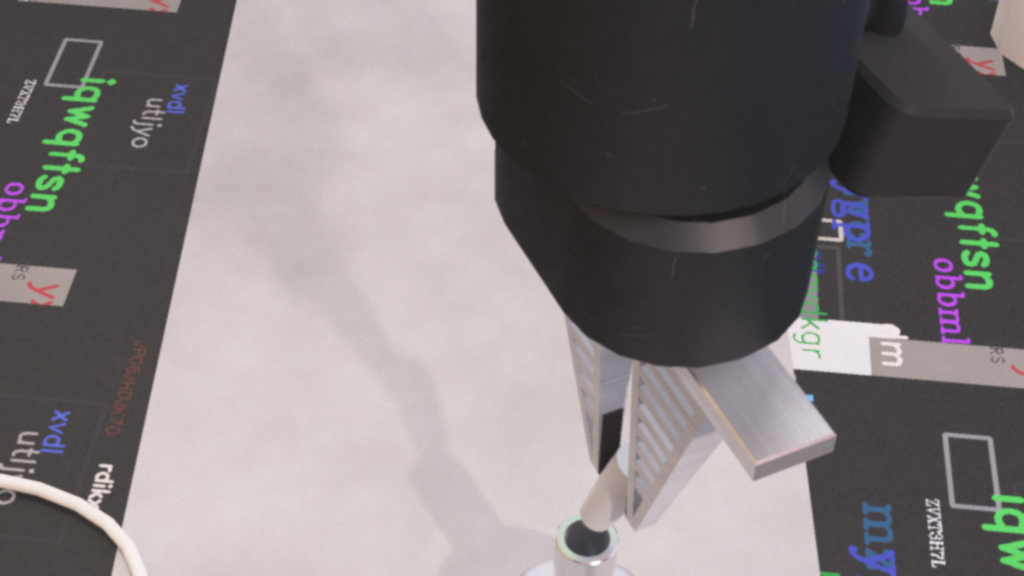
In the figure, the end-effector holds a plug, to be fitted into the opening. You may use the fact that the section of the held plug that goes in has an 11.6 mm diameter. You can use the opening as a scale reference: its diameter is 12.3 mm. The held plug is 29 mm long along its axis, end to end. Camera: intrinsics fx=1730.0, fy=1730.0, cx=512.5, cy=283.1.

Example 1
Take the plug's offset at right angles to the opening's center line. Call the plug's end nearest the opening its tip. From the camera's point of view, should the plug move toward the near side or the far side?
Toward the near side.
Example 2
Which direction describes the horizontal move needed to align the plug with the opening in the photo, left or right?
Left
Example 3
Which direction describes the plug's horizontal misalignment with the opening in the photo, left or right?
Right
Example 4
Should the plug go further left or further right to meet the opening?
left
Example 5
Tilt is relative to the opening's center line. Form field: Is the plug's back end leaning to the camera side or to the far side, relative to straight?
The back end leans 6° to the camera side.
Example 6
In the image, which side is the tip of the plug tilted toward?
Left
